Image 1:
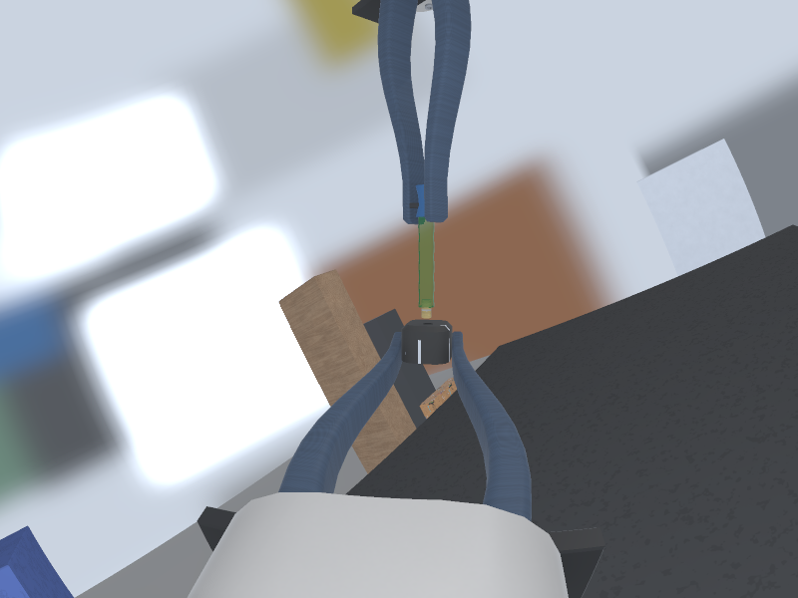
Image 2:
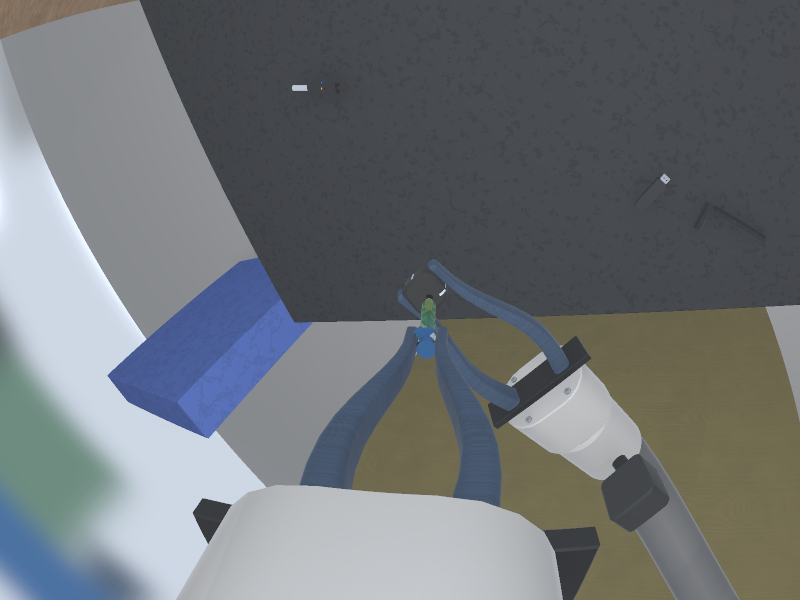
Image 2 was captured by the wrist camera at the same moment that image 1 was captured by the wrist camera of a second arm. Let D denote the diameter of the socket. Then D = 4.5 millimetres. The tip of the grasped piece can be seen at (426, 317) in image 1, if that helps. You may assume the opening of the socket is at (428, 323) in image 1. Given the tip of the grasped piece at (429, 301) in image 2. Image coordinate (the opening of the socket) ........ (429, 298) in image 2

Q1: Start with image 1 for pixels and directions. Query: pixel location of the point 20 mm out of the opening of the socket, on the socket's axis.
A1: (428, 277)
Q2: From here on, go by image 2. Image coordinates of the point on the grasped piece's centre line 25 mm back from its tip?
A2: (428, 320)
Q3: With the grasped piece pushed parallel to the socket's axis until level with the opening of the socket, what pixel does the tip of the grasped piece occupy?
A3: (429, 299)
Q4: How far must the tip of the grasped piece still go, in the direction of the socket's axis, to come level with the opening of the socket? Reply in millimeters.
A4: 2.9 mm
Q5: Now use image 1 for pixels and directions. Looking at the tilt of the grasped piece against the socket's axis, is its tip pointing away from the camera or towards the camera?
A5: away
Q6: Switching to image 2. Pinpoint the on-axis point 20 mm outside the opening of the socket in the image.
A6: (427, 311)
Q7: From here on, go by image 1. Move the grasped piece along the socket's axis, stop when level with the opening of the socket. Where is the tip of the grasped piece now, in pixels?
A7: (426, 324)
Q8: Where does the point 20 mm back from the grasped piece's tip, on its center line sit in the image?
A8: (426, 271)
